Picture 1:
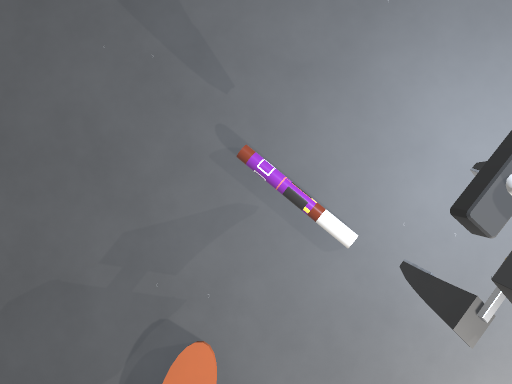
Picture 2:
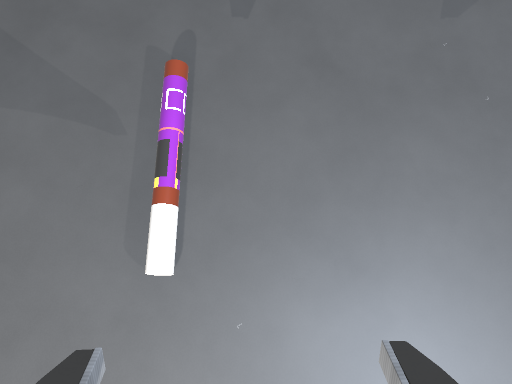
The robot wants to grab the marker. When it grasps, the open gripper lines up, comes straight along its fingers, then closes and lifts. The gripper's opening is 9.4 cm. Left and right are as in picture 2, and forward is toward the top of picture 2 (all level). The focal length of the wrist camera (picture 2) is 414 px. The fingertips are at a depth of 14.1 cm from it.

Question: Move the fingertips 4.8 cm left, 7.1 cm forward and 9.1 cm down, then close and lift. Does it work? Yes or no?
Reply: Yes

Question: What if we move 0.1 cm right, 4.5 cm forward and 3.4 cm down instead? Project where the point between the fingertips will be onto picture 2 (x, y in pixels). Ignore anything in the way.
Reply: (246, 242)

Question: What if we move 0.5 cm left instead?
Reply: (229, 354)
